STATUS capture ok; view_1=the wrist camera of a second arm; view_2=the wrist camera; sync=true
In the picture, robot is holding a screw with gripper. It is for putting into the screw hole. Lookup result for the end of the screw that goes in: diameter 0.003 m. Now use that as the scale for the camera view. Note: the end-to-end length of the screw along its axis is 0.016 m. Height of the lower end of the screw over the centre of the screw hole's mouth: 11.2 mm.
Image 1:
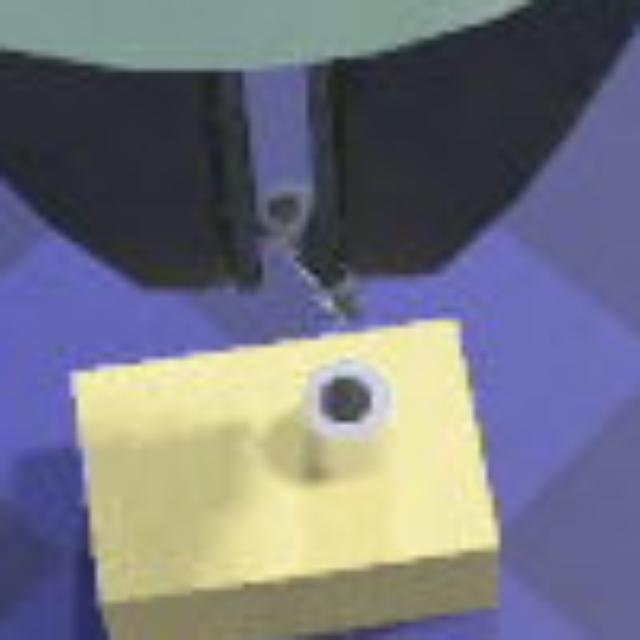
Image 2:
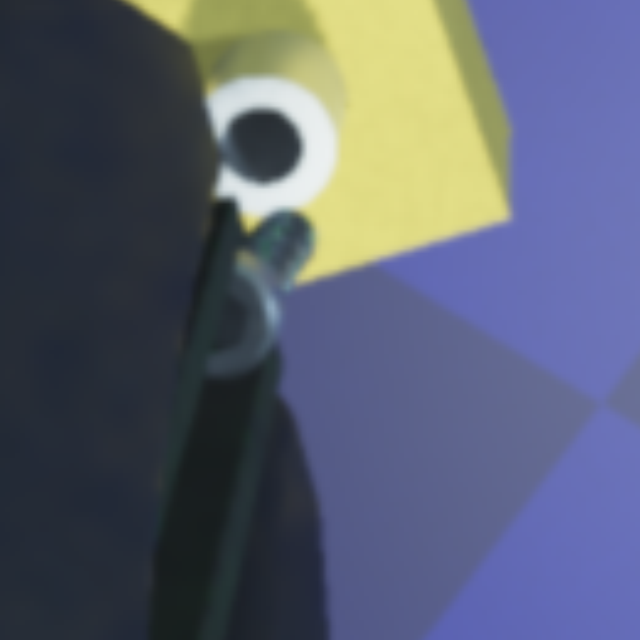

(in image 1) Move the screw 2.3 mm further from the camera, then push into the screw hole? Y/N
No. That move goes the wrong way. Swing the screw's tail end 14 deg to the right, pivoting on its tip. Move the screw 2.3 mm nearer to the camera. Then guide it straight in.
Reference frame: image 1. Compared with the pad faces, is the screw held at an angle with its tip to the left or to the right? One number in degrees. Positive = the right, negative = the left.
+14
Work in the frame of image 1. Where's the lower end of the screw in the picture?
[345, 308]
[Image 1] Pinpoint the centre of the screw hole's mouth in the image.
[345, 399]
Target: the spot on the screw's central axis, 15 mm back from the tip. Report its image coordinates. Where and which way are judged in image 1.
[289, 218]
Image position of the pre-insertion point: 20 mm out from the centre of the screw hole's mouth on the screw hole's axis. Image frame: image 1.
[337, 280]
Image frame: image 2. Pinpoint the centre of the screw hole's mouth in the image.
[262, 146]
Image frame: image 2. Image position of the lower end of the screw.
[286, 238]
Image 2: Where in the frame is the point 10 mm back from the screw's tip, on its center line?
[246, 284]
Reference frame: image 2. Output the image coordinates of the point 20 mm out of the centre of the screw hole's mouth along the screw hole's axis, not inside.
[207, 329]
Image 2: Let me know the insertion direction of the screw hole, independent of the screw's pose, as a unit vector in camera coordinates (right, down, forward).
[0.01, -0.23, 0.97]
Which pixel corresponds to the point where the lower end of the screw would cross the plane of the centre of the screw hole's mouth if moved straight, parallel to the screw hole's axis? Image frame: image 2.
[309, 145]
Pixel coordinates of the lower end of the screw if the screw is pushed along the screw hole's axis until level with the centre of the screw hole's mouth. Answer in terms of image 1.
[349, 373]
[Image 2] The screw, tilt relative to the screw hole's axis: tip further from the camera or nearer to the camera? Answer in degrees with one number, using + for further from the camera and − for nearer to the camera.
+12
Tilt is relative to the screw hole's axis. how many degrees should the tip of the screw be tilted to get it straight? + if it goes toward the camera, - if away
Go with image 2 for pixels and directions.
+12°
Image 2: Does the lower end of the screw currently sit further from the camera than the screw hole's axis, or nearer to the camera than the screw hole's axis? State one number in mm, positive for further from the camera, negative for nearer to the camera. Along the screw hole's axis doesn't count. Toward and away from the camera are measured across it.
-0.7
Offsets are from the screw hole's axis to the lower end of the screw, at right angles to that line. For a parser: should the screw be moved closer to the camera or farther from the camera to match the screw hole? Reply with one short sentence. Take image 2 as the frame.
It should be moved farther from the camera.
